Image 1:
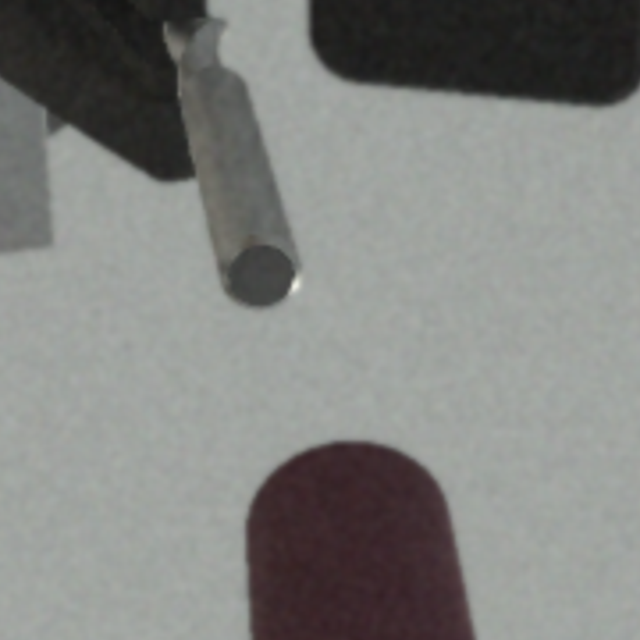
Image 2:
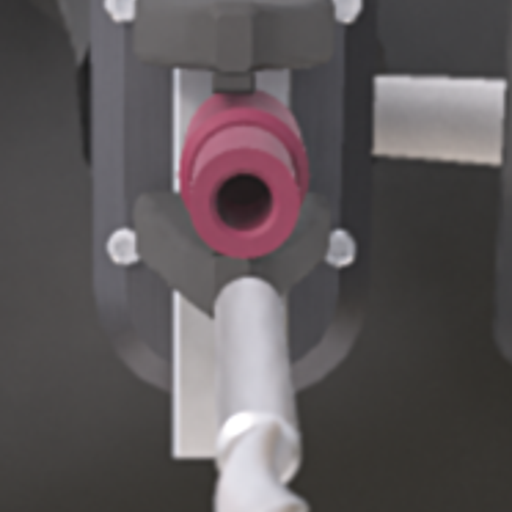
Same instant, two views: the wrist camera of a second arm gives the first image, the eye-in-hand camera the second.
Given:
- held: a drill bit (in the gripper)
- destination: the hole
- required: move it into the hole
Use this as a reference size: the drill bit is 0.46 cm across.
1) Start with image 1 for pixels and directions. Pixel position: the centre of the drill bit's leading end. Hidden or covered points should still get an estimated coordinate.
(261, 276)
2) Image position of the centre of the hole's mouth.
(348, 531)
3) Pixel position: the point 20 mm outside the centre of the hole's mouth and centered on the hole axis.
(323, 336)
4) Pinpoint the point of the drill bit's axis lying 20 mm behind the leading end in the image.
(225, 139)
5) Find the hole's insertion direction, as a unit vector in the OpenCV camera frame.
[0.07, 0.58, -0.81]
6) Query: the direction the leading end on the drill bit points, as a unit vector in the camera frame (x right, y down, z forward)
[0.15, 0.59, -0.80]
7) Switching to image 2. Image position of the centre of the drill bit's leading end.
(248, 308)
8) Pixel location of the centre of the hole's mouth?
(244, 203)
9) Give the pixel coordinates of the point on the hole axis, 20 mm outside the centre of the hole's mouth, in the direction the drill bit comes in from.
(245, 246)
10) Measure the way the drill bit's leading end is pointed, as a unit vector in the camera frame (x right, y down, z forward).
[0.01, -0.39, 0.92]
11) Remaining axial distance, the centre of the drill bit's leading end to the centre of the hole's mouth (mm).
27.4 mm
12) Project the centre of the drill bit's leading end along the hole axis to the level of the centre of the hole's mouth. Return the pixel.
(245, 239)
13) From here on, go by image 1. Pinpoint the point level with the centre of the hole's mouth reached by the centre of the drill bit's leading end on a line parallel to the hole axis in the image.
(281, 531)
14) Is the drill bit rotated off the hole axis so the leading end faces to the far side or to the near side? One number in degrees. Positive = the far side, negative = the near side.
1
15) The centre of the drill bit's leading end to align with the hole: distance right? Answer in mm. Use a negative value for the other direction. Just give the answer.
3.0
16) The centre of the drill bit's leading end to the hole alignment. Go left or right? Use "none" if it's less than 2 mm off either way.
Right
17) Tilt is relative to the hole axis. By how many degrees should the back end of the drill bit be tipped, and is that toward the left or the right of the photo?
4°, toward the right.
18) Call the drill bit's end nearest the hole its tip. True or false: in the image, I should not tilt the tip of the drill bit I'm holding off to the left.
False
